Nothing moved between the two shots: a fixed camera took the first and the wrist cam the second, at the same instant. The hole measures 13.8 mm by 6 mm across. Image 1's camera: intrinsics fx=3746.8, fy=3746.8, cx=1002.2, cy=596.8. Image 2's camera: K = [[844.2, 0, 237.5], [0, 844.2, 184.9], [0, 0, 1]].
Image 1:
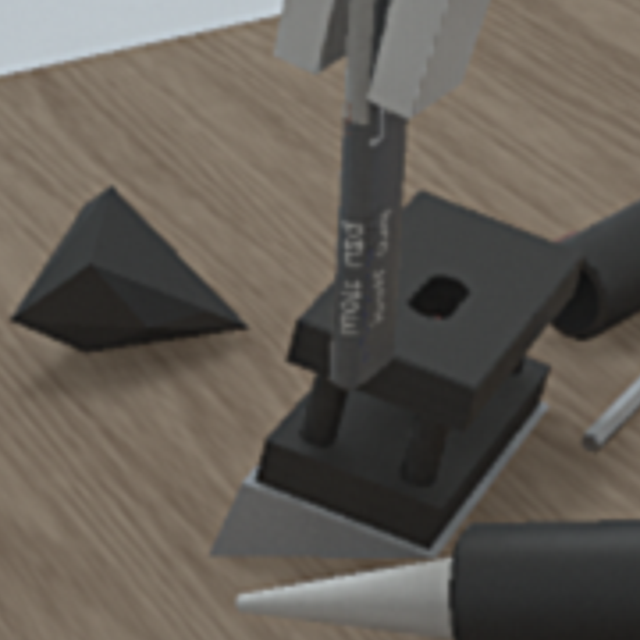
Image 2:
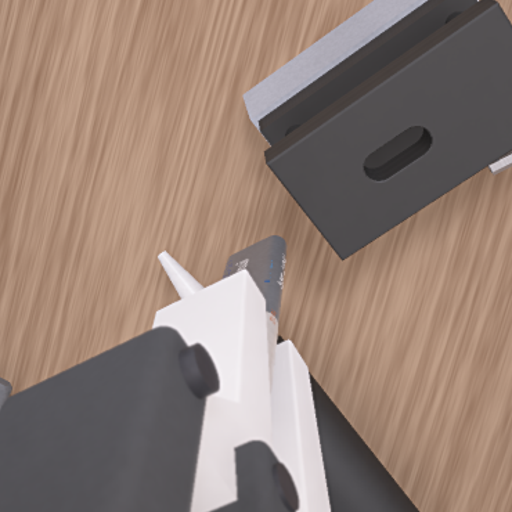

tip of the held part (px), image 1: (361, 372)
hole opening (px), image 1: (440, 296)
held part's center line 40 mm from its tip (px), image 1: (378, 82)
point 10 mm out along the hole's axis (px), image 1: (457, 232)
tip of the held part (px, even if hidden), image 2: (256, 254)
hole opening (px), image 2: (397, 154)
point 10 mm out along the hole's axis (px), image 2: (410, 174)
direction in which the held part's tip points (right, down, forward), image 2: [0.09, -0.25, 0.96]
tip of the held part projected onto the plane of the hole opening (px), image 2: (256, 248)
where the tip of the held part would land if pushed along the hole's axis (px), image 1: (357, 388)
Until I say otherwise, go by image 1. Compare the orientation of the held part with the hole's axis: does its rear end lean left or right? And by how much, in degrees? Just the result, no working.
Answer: left, 11°
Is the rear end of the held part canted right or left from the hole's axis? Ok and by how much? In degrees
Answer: left, 11°
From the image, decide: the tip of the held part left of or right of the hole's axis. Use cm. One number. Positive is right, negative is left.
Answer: -0.72
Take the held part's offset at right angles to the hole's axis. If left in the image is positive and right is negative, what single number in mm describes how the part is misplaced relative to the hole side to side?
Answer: +7.2 mm
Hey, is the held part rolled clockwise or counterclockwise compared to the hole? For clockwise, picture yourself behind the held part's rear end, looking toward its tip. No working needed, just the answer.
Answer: clockwise
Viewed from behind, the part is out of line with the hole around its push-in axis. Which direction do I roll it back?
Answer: Counterclockwise
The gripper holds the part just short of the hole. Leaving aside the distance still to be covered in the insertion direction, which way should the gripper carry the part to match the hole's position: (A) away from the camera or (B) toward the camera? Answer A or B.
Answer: A
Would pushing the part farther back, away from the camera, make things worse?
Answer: No
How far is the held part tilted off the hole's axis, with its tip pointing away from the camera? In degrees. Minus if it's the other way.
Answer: -1
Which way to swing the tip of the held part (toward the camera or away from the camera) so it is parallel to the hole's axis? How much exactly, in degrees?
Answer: away, 1°
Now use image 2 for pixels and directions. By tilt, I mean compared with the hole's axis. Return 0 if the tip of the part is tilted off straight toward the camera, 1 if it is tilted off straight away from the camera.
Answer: 1
